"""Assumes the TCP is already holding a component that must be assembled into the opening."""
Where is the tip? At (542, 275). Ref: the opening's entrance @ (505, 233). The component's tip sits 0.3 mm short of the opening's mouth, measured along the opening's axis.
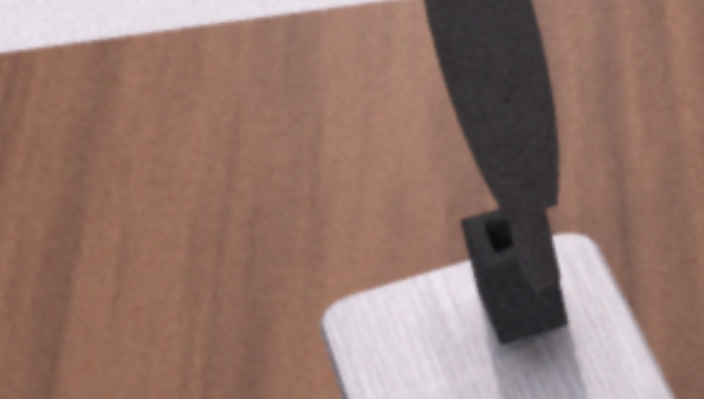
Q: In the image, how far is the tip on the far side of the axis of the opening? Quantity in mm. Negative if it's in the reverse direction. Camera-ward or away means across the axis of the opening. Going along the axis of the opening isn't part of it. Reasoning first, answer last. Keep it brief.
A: Tip at (542, 275), opening at (505, 233)
Gap along the axis ≈ 0.3 mm
Pushed straight in, it lands at (542, 278)
Its miss has a component of 51.8 px closer to the camera
Scale that way ≈ 6.39 px/mm
Offset = 51.8 / 6.39 = 8.1 mm
So: -8.1

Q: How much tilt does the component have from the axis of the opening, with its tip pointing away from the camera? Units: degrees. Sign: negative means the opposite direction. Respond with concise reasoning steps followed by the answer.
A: If it were straight, the component would be seen about 52° from end-on
It's seen about 55° from end-on
Its back end leans 55 - 52 = 3° farther from the camera, so its tip points closer to the camera
So: -3

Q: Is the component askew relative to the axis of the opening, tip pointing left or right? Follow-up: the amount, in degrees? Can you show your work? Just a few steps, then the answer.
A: Tip at (542, 275)
20 mm back along its center line: (499, 95)
If it were straight, that would be at (504, 102)
The difference has a component of 3.3 px left
At about 11.19 px/mm, that's 3.3 / 11.19 = 0.3 mm
Its back end leans asin(0.3 / 20) = 1° that way, so its tip points right
So: right, 1°

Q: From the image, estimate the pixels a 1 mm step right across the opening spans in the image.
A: 10.1

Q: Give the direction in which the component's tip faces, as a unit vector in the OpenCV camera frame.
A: [0.12, 0.71, 0.70]

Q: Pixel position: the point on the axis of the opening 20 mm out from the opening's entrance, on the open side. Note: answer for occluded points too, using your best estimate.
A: (466, 61)

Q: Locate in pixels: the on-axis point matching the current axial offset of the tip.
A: (505, 230)
